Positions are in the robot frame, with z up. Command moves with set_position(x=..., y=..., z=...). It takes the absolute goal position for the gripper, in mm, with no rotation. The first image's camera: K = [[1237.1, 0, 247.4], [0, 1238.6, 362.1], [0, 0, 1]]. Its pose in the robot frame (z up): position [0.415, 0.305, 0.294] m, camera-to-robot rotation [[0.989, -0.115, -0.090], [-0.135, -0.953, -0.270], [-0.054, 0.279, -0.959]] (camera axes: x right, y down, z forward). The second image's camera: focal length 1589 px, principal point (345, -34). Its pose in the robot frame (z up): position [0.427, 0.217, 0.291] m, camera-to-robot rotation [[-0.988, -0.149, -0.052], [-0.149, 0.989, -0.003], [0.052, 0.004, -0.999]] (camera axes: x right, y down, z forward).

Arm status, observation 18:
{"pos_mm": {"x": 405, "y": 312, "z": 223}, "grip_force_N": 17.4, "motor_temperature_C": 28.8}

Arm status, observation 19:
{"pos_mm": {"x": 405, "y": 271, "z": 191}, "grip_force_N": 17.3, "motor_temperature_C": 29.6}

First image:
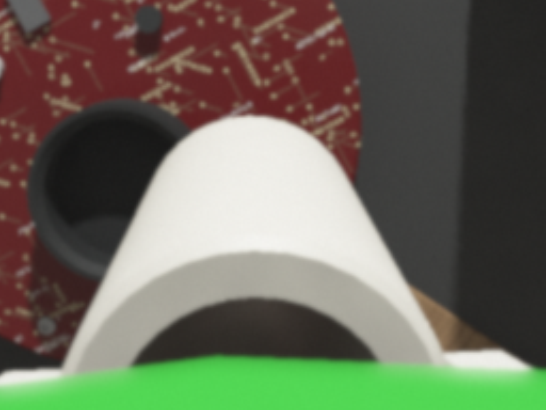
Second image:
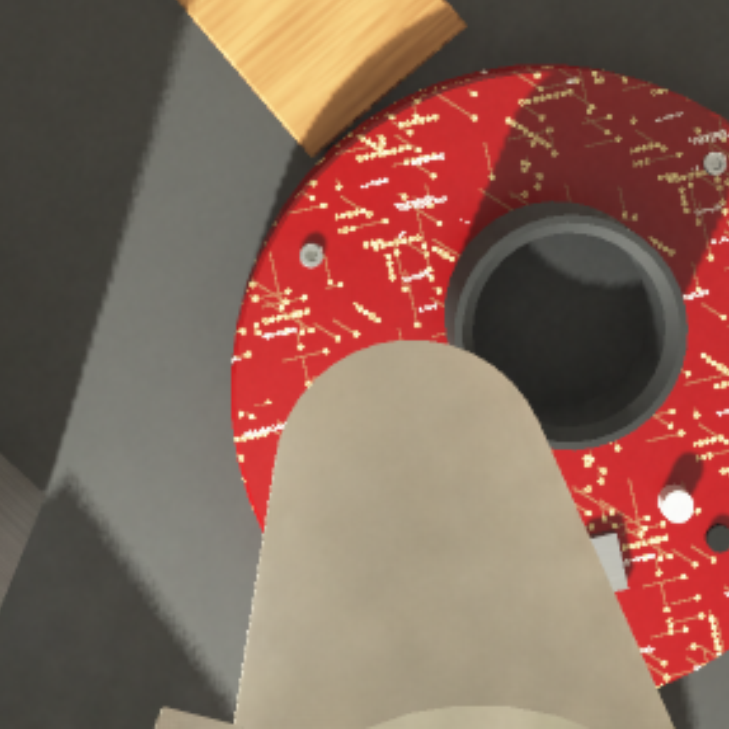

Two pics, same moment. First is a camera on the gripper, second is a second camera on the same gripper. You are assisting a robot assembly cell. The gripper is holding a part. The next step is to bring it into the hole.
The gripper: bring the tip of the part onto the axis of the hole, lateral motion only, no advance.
set_position(x=371, y=268, z=191)

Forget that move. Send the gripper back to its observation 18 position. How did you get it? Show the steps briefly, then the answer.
Now at {"x": 405, "y": 271, "z": 191}
Move by {"x": 0, "y": 41, "z": 32}
x: 405 + 0 = 405
y: 271 + 41 = 312
z: 191 + 32 = 223
Final answer: set_position(x=405, y=312, z=223)

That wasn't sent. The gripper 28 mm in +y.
set_position(x=405, y=299, z=191)
